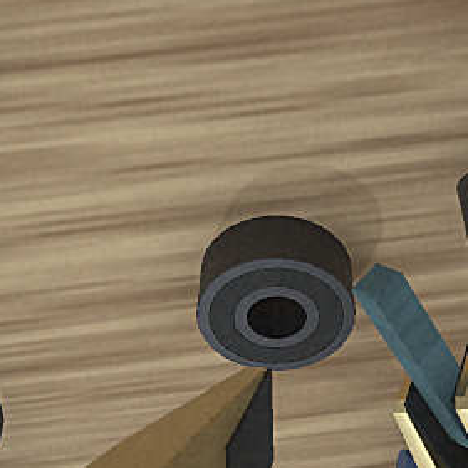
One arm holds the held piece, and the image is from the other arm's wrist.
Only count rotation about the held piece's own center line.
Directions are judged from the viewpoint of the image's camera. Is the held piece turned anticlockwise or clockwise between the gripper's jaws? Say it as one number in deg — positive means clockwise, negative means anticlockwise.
+28.4
